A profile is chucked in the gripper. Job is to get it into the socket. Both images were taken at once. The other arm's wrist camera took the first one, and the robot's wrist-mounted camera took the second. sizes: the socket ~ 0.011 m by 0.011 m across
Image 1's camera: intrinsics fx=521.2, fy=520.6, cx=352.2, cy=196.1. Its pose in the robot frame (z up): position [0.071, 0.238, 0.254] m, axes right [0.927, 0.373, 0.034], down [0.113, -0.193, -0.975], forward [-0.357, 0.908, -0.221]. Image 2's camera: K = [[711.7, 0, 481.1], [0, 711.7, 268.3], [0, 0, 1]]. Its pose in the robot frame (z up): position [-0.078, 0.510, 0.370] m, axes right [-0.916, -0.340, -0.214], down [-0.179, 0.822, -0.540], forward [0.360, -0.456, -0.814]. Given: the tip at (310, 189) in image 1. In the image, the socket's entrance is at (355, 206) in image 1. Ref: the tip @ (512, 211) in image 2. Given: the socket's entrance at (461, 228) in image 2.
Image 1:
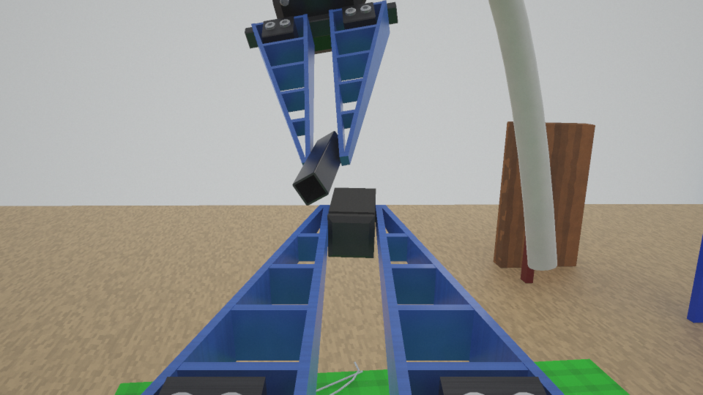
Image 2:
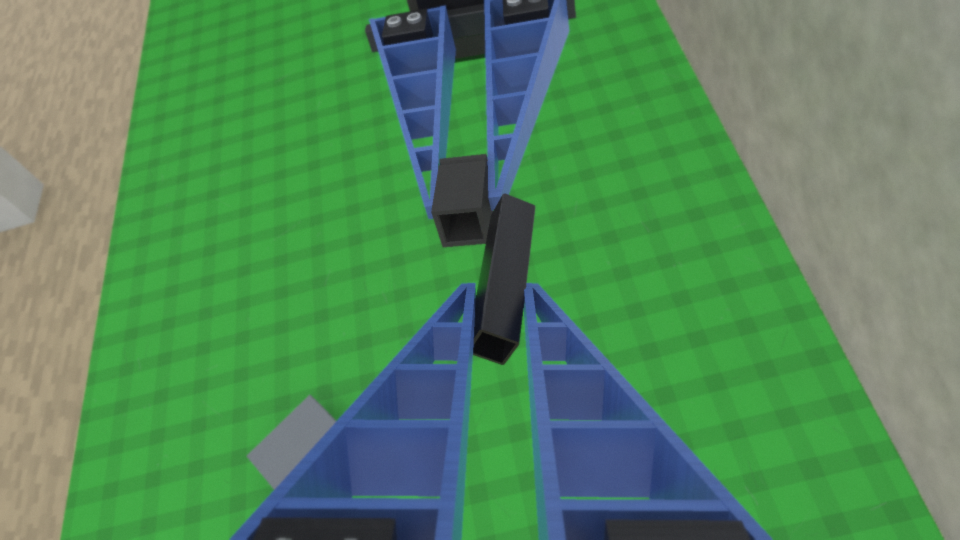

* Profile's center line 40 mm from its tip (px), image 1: (328, 151)
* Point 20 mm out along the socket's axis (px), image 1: (358, 186)
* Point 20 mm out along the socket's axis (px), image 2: (455, 279)
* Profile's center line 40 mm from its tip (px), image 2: (496, 319)
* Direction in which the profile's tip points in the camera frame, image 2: [0.13, -0.71, 0.69]
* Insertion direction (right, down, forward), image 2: [0.06, -0.74, 0.67]
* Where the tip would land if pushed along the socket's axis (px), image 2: (513, 208)
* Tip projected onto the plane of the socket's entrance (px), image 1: (309, 190)
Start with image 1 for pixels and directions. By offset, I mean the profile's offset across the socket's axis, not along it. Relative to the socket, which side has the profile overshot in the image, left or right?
Left
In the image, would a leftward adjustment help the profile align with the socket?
No
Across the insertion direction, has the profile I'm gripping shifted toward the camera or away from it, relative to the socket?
It has shifted toward the camera.
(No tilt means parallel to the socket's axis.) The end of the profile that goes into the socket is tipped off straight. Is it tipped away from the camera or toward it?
away
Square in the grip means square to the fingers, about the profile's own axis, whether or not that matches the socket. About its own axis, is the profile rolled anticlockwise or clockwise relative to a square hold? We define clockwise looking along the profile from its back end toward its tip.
Clockwise
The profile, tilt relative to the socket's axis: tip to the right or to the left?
Left
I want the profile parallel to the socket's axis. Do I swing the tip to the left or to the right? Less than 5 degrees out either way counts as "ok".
ok
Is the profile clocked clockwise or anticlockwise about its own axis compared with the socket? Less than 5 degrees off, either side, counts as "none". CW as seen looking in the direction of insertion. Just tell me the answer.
Clockwise
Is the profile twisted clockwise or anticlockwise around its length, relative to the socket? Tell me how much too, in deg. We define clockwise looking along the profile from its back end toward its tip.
Clockwise, 32 degrees
